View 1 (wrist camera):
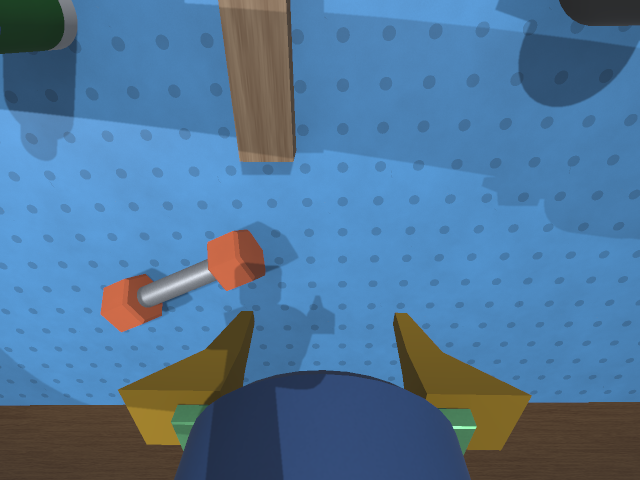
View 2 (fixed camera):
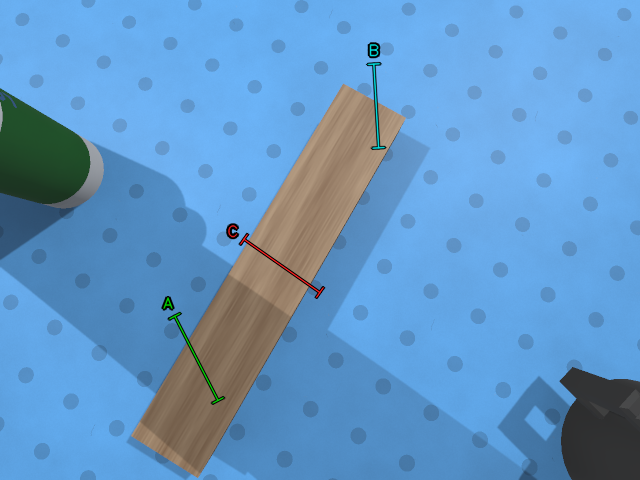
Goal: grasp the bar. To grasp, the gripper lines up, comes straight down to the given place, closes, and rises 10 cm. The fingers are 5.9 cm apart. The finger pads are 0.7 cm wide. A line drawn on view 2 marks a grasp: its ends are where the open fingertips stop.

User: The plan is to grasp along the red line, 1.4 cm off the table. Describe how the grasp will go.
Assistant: It's held firmly, and lifts cleanly.
